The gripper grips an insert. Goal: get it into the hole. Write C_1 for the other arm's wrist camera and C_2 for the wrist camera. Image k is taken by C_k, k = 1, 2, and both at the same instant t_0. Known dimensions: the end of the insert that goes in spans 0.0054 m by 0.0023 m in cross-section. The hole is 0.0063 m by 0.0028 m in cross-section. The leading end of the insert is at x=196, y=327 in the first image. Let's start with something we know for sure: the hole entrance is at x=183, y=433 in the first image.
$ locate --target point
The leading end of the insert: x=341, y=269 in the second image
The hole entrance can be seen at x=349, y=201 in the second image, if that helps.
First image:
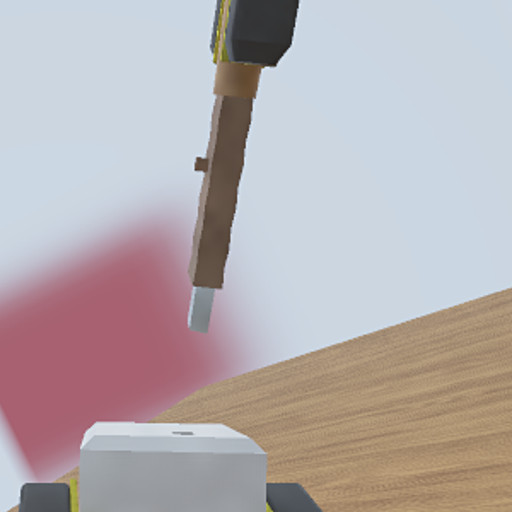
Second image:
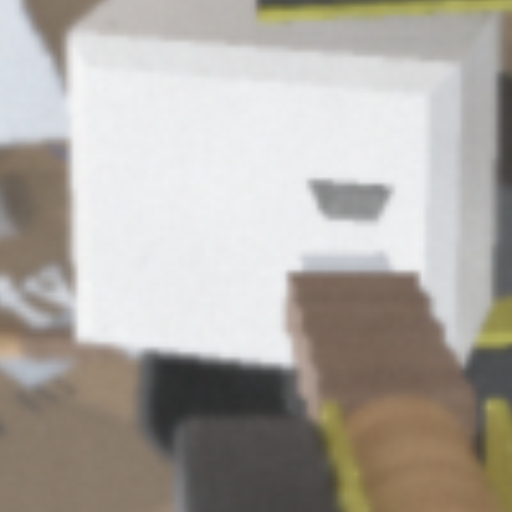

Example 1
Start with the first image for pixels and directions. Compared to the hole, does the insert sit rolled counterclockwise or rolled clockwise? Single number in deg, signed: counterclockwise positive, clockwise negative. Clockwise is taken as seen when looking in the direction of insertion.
0

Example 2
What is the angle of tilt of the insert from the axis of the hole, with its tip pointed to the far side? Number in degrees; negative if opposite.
19

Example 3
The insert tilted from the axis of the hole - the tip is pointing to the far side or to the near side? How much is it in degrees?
Far side, 19°

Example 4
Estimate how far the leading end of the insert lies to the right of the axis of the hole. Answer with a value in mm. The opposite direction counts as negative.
1.6

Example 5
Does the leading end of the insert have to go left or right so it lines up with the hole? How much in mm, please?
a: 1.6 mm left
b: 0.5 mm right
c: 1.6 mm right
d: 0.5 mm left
a

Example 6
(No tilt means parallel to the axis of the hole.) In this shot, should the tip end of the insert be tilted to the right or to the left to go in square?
It should be tilted to the right.

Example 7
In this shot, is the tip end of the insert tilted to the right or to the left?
It's tilted to the left.

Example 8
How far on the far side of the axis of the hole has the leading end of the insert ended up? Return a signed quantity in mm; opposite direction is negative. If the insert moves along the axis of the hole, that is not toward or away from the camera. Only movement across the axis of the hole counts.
-2.8

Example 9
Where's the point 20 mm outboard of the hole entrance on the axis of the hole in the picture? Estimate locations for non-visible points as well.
x=185, y=286

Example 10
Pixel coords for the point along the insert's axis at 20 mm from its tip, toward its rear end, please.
x=221, y=172

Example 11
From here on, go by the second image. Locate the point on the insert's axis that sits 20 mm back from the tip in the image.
x=380, y=381

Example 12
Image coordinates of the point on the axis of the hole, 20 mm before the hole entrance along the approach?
x=271, y=319

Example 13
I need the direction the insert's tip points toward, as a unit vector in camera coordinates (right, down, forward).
[-0.01, -0.24, 0.97]

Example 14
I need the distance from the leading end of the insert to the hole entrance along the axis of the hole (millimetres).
14.3 mm

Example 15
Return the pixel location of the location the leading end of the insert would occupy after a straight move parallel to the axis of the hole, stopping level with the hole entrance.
x=392, y=188

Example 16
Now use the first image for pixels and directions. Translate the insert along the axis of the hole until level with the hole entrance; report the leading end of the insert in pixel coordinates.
x=194, y=435

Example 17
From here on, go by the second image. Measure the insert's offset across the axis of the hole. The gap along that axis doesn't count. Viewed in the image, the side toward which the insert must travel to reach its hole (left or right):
Left

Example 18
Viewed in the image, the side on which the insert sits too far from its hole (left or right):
Right
